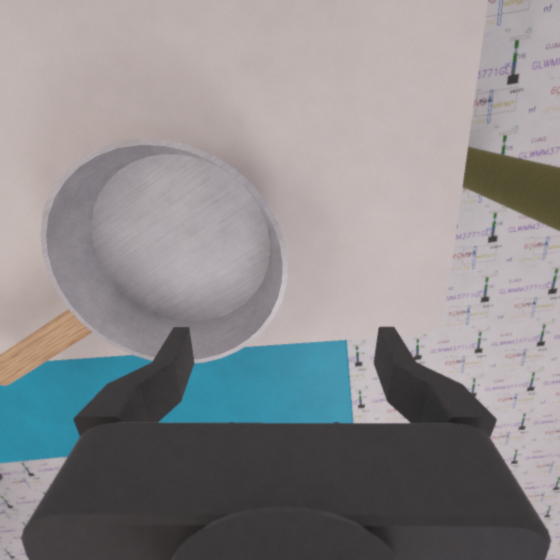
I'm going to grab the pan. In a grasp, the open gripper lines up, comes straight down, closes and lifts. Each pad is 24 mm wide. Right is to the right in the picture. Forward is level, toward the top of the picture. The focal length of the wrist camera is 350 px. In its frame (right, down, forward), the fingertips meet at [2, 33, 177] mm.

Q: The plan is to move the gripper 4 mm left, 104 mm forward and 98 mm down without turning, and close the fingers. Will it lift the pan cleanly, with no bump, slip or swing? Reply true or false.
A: false

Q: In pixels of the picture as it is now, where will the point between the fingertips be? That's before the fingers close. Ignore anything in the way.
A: [278, 114]

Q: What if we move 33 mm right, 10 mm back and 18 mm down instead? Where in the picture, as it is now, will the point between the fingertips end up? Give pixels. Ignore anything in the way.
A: [341, 340]

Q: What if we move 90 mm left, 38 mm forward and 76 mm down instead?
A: [146, 226]

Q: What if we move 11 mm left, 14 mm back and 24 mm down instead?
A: [263, 340]

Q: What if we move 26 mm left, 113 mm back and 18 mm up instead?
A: [239, 515]

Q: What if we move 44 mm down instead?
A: [283, 302]

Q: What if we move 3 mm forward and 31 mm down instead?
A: [283, 309]

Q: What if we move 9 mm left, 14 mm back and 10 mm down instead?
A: [266, 356]

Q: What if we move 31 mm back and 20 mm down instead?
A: [282, 367]
